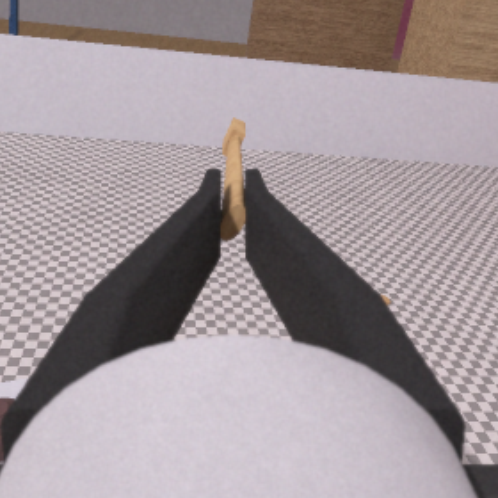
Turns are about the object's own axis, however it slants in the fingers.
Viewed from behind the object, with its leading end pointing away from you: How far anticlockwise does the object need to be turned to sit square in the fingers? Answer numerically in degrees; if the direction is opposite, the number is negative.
23
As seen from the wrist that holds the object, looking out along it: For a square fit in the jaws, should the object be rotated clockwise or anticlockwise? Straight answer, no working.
Anticlockwise
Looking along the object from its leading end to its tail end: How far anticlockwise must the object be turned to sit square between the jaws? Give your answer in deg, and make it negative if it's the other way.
-23
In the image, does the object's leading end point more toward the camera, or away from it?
Away
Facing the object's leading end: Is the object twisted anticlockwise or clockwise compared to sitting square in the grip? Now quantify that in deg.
Anticlockwise, 23°
